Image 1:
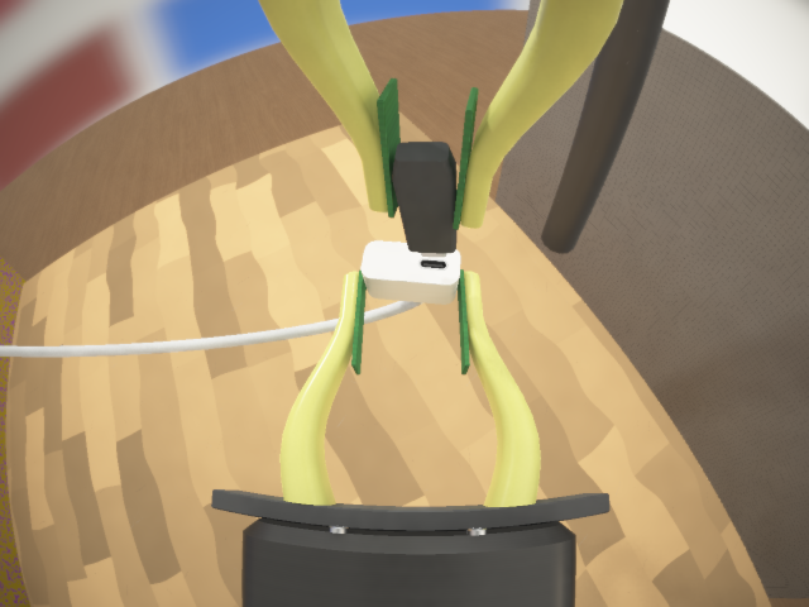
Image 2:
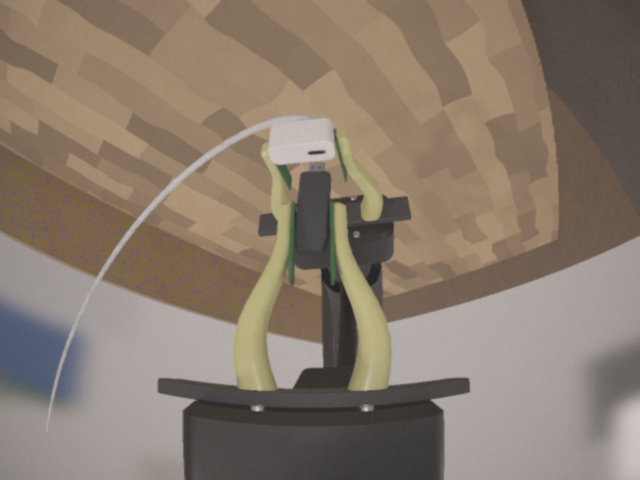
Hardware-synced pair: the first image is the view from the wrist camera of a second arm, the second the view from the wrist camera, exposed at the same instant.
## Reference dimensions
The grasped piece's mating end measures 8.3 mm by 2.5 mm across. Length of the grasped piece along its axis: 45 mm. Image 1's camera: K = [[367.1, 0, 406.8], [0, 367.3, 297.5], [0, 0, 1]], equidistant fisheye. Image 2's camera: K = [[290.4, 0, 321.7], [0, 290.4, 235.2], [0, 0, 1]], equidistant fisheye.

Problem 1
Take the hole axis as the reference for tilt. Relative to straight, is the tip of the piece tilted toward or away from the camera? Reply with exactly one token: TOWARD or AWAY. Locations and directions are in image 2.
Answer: TOWARD
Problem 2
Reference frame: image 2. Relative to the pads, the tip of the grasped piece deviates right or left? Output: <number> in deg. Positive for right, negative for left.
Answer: 4
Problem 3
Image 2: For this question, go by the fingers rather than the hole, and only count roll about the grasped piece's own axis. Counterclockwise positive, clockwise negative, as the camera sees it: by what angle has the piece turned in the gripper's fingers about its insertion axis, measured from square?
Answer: 8°
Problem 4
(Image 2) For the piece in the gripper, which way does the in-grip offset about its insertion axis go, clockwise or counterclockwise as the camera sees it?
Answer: counterclockwise
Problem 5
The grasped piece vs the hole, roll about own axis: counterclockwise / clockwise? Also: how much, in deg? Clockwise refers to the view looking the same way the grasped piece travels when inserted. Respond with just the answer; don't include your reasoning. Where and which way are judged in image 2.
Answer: counterclockwise, 1 degree
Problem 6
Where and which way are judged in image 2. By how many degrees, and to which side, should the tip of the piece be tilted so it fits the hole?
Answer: 4° to the left
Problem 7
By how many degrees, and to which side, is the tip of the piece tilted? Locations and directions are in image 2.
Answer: 4° to the right
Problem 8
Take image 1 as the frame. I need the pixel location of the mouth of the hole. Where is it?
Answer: [433, 264]
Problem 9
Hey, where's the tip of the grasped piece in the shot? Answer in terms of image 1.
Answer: [433, 254]
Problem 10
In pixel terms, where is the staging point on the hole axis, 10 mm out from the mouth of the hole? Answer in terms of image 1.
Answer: [434, 248]
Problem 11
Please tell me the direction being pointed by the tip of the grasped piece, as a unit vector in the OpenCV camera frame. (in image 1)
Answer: [0.12, 0.38, 0.92]
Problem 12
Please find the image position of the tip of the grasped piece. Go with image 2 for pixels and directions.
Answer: [316, 163]
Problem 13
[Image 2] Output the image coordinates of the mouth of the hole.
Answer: [316, 152]
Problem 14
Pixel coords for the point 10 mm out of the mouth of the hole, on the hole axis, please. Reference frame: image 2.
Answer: [316, 168]
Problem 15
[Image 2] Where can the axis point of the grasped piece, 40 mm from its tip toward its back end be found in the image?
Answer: [311, 241]
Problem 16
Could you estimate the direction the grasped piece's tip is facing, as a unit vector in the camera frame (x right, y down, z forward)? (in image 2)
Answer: [0.05, -0.94, 0.34]
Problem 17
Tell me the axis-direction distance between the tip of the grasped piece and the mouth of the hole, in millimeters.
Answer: 6.7 mm
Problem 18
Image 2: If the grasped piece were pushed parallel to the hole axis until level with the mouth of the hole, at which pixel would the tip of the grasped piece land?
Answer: [316, 152]
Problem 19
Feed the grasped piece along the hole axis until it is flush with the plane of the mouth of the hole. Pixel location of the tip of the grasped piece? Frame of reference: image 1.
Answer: [433, 264]
